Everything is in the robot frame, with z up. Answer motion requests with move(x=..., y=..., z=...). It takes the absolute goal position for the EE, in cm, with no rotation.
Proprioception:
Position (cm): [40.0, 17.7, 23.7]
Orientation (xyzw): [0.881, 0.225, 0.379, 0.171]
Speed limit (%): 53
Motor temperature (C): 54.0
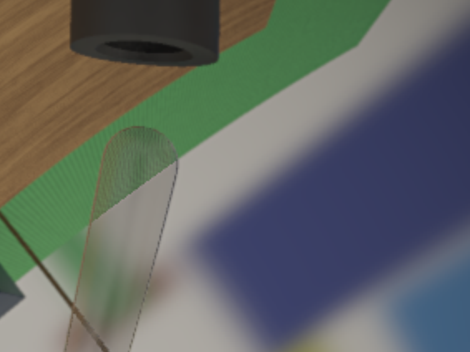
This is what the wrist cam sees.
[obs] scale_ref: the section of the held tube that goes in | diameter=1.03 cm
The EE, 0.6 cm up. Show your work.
Now at [40.0, 17.7, 23.7]
Move by [0.0, 0.0, 0.6]
x: 40.0 + 0.0 = 40.0
y: 17.7 + 0.0 = 17.7
z: 23.7 + 0.6 = 24.3
=> move(x=40.0, y=17.7, z=24.3)
